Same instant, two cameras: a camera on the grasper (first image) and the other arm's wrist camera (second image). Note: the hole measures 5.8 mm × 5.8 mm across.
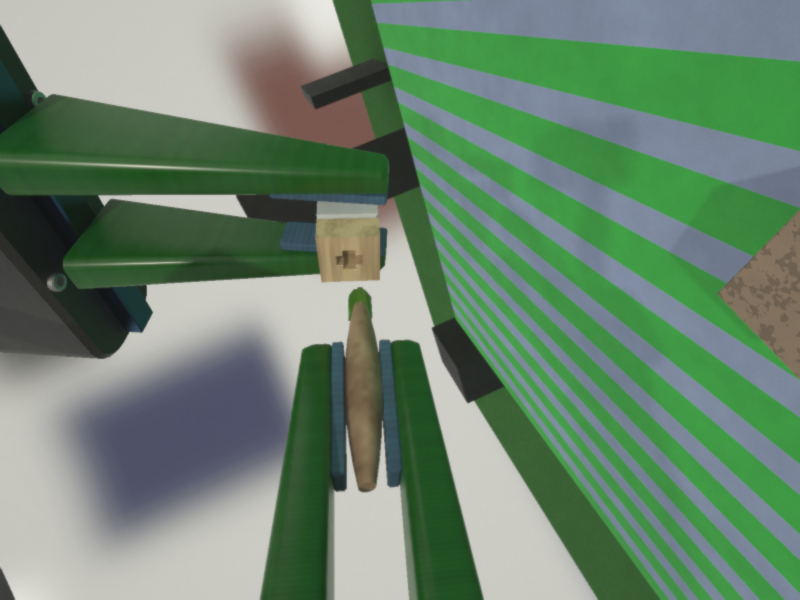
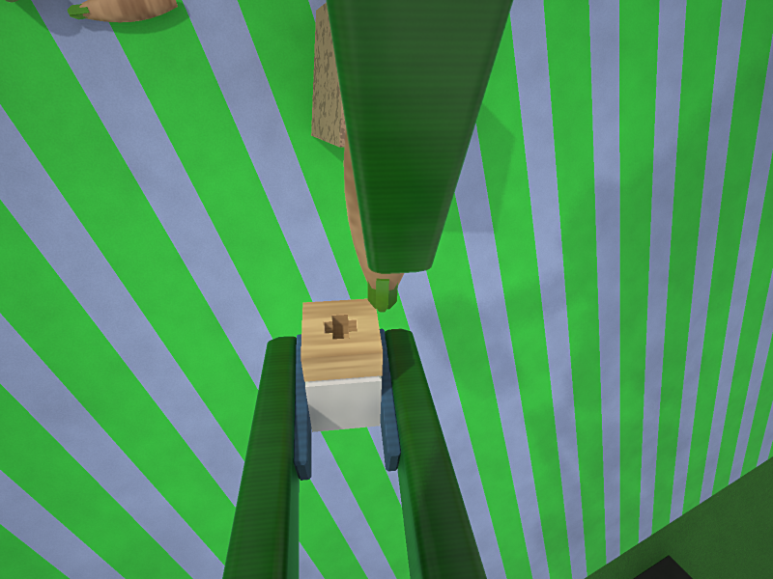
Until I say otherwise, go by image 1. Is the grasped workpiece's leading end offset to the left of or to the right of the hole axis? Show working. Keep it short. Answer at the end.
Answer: Leading end at (359, 290), hole at (349, 260)
Gap along the axis ≈ 2.3 mm
Pushed straight in, it lands at (358, 283)
Its miss has a component of 8.6 px to the right
Scale that way ≈ 4.42 px/mm
Offset = 8.6 / 4.42 = 1.9 mm
Answer: right

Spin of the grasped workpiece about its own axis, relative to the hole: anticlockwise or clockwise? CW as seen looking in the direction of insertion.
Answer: clockwise

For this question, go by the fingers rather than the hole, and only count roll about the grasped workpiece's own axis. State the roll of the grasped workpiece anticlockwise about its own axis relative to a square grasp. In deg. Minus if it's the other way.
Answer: -10

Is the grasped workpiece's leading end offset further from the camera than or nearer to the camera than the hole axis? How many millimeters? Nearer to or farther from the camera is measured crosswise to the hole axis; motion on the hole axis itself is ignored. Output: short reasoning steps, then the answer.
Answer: Image 1: leading end at (359, 290), hole at (349, 260)
Image 2: leading end at (382, 306), hole at (340, 326)
Let g be the gap along the axis, d the offset away from image 1's camera, and s the offset to the right in image 1
s ≈ 1.9 mm
In image 1 it looks 7.0 mm out along the axis: 0.7 g + 0.72 d - 0.01 s = 7.0
In image 2 it looks 7.6 mm across the axis (right is positive): 1.0 d + 0.01 s = 7.6
Solving: g = 2.2 mm, d = 7.6 mm
Answer: further, 7.6 mm
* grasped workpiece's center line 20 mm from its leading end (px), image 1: (362, 364)
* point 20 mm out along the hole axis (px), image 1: (351, 333)
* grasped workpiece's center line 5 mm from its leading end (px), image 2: (383, 285)
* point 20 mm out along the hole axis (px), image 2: (335, 230)
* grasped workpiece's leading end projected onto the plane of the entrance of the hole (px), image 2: (381, 316)
